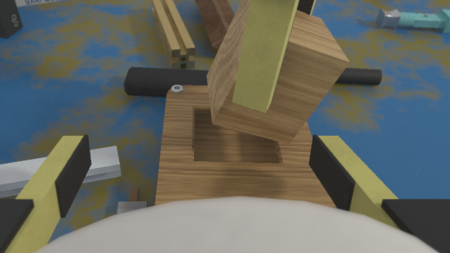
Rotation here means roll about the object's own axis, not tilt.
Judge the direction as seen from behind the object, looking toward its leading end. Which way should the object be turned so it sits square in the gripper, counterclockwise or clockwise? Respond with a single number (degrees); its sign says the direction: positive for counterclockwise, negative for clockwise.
-25
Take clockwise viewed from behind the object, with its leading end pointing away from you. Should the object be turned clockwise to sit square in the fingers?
Yes
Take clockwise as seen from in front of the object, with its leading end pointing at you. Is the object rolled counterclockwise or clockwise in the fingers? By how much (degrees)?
Clockwise, 25 degrees
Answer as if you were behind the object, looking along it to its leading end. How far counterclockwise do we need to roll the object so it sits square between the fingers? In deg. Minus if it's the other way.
-25
